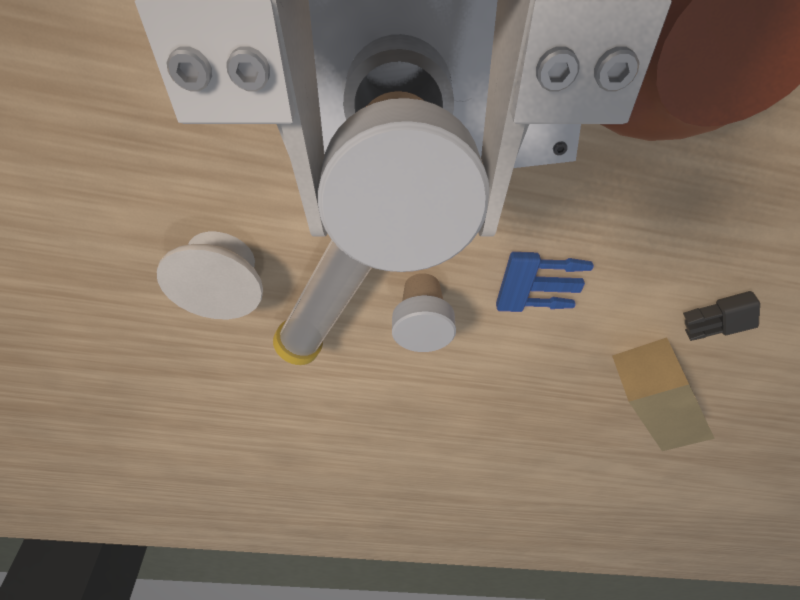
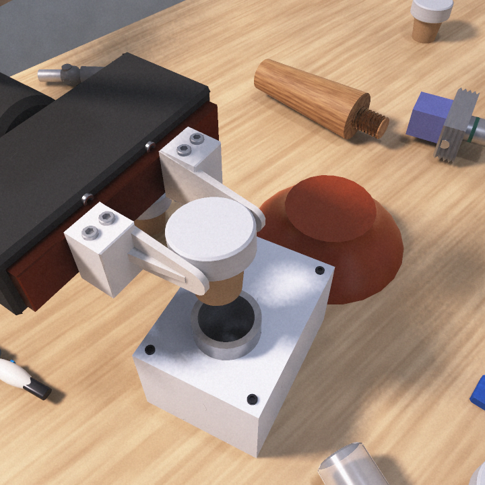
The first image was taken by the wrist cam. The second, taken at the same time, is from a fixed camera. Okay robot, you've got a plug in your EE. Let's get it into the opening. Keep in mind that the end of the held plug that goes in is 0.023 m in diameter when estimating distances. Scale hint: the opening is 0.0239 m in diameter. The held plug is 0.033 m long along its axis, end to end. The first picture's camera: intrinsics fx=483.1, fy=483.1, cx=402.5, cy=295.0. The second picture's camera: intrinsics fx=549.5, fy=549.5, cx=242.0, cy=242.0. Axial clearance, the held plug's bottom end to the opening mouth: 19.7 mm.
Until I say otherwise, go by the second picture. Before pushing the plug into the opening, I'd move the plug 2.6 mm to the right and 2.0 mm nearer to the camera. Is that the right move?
No. Swing the plug's tail end 2° to the right and 5° nearer to the camera, pivoting on its leading end. Then make that move, and slide it straight in.
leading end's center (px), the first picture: (397, 132)
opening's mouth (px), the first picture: (398, 107)
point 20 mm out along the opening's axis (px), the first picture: (398, 146)
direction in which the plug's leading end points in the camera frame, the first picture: [-0.05, -0.67, 0.74]
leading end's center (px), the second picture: (218, 286)
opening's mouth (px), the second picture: (226, 316)
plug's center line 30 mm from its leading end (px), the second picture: (211, 232)
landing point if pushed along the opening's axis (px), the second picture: (219, 313)
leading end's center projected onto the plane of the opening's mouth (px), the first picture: (398, 95)
